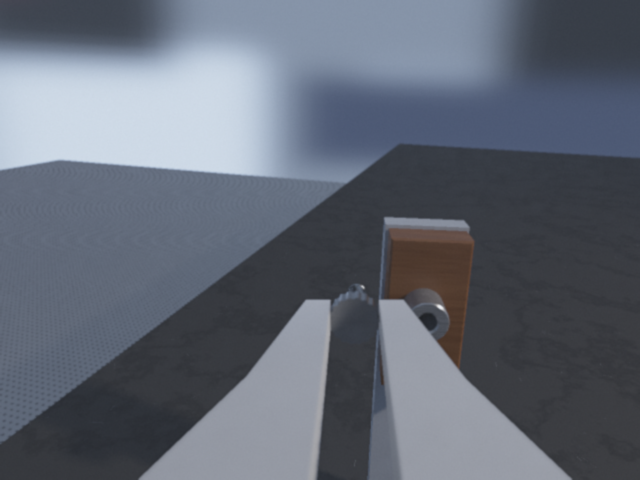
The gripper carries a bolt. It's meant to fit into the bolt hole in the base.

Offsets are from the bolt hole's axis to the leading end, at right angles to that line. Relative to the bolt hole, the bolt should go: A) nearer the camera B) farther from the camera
B
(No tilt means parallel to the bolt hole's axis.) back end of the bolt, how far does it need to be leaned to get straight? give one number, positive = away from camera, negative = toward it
+2°
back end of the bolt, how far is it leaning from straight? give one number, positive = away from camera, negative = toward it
-2°
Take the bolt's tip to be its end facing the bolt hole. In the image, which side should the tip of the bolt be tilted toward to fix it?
Left
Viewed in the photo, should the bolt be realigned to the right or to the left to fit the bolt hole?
Right
